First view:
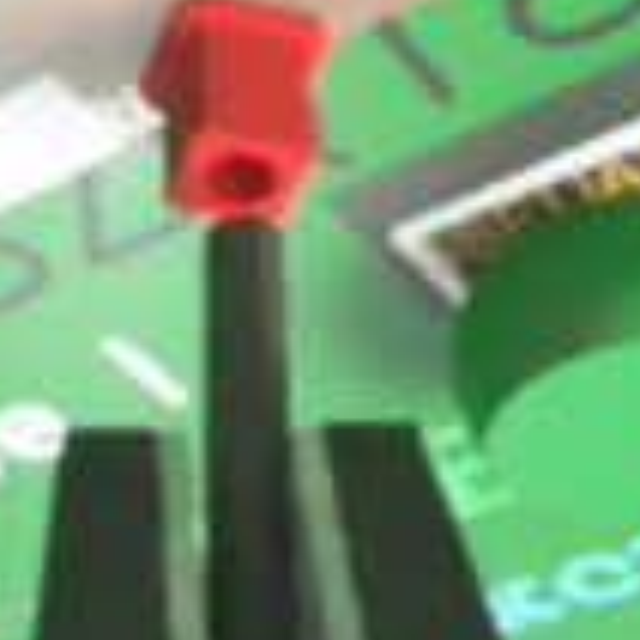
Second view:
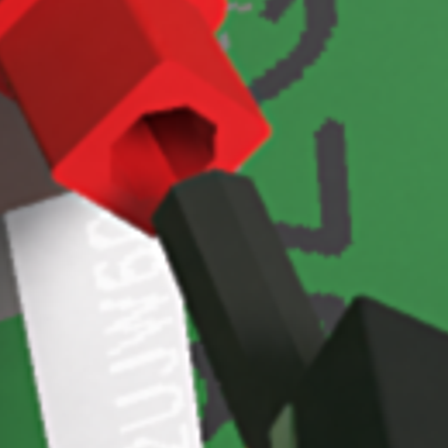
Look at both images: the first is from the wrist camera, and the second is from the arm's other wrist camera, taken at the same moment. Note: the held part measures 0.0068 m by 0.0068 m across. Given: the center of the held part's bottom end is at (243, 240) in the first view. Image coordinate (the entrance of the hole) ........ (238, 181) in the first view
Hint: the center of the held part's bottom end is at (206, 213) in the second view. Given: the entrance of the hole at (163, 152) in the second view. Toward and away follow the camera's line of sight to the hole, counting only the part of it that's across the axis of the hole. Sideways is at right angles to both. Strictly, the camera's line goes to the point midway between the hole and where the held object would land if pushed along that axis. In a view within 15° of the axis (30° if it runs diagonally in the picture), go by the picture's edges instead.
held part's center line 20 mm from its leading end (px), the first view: (246, 428)
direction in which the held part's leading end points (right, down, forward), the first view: [0.03, -0.73, 0.68]
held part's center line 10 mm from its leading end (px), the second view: (253, 320)
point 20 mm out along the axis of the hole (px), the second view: (277, 361)
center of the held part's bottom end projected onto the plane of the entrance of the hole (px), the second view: (172, 152)
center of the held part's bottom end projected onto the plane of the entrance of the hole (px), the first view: (240, 185)

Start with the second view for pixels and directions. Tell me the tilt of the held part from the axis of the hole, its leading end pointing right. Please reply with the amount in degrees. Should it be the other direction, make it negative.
+3.5

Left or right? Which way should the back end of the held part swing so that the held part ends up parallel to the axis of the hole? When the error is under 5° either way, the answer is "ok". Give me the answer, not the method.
ok

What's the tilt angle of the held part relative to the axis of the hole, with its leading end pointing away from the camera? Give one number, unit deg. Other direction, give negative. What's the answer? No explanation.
+1.5
